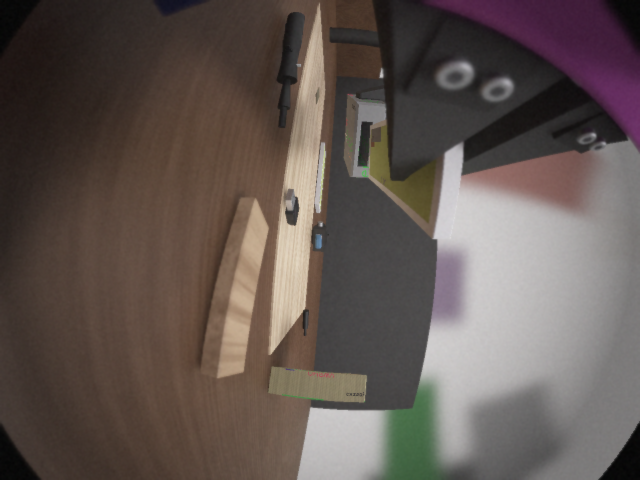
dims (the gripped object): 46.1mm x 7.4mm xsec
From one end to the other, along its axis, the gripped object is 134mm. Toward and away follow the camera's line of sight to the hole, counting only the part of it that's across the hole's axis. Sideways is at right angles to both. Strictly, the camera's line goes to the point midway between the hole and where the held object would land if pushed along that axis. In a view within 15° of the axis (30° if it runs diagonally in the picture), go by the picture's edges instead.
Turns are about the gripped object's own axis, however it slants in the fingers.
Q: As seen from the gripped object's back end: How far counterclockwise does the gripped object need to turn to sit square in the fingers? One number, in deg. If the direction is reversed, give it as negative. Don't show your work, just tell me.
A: 0.6
